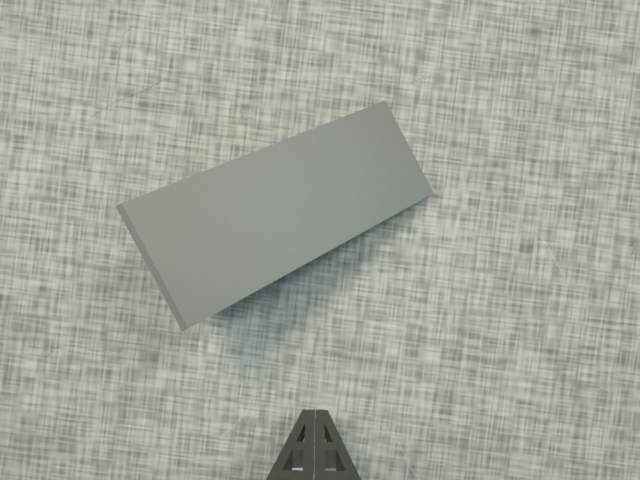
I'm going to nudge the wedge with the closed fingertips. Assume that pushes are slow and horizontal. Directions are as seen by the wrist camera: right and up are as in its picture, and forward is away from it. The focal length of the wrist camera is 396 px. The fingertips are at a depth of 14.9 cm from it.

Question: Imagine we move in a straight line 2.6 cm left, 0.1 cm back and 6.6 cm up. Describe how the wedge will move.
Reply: It slides, and turns clockwise by about 20° (seen from above).

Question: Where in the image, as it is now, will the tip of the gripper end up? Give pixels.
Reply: (244, 240)

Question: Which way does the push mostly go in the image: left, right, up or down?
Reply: up

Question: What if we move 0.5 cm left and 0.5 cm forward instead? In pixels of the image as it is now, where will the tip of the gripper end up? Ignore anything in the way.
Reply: (302, 409)

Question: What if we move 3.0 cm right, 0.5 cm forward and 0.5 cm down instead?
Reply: (392, 420)
